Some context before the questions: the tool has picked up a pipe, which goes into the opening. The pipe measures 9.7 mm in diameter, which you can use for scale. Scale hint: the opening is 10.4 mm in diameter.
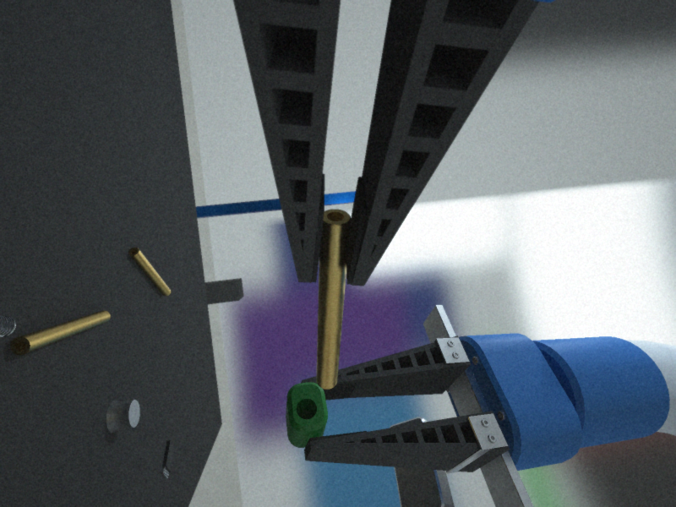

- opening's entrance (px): (306, 408)
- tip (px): (326, 379)
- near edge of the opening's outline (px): (304, 419)
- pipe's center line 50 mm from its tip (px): (330, 302)
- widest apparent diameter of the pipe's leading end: 21 px
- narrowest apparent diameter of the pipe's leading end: 18 px
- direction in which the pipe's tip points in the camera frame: [-0.05, 0.79, 0.61]
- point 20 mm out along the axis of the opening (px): (309, 391)
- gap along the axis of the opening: 0.0273 m
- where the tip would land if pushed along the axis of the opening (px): (321, 403)
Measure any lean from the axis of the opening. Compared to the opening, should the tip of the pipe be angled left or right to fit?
Left.
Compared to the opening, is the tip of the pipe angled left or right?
Right.
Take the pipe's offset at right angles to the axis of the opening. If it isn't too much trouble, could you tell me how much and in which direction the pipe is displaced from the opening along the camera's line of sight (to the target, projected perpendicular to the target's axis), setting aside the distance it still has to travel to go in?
4.0 mm away from the camera
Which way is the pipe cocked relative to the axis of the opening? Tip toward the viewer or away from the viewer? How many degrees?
toward, 8°
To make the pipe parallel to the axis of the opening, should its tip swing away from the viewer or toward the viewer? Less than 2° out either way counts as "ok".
away
